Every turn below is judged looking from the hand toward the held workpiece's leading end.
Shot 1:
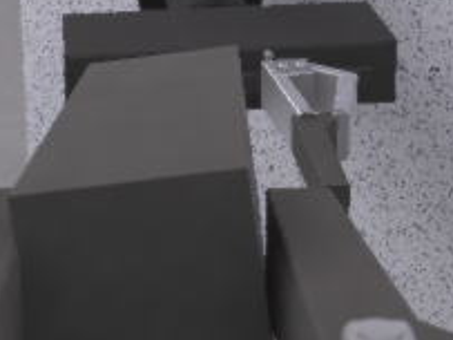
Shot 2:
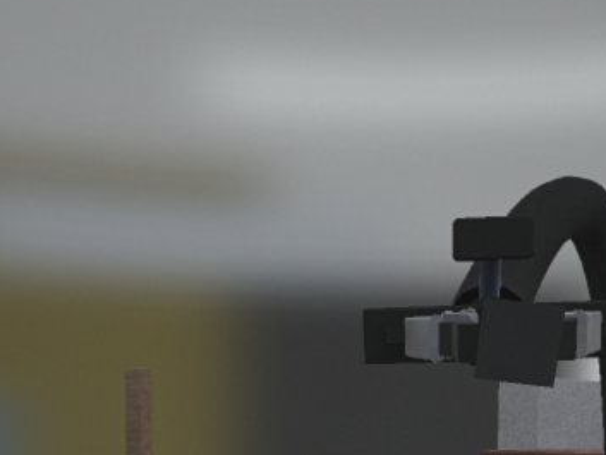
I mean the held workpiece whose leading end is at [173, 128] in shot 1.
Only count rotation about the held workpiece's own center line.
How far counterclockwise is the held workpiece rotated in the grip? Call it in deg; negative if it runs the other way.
8

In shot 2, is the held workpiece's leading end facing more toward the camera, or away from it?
toward

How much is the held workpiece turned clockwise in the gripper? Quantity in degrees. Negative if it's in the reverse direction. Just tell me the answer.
-8
